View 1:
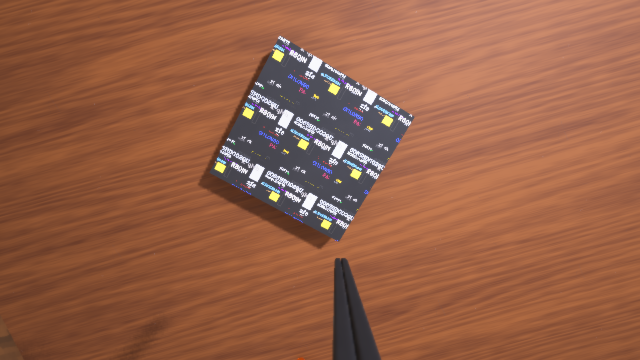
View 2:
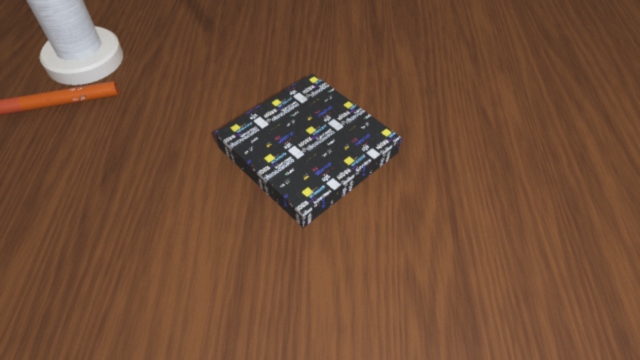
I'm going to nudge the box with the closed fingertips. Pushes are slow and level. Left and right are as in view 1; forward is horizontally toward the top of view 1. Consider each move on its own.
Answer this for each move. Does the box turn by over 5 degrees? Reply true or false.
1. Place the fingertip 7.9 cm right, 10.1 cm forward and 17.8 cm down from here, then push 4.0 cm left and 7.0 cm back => true
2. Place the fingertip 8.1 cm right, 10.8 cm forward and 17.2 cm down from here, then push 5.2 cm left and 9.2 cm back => true
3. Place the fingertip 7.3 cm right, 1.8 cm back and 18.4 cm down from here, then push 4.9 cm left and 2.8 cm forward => false
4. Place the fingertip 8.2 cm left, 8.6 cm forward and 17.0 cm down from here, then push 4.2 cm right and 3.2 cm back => false
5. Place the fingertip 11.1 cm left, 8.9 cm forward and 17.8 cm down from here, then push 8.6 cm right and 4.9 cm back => false
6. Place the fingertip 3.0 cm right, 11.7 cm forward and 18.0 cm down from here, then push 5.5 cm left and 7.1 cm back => true
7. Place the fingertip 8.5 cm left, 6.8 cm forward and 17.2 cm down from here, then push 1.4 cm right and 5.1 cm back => true
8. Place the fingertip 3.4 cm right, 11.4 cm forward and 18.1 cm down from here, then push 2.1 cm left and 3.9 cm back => false
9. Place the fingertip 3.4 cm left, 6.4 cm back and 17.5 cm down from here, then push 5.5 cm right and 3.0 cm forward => true
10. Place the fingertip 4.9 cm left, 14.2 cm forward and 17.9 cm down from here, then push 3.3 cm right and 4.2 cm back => true
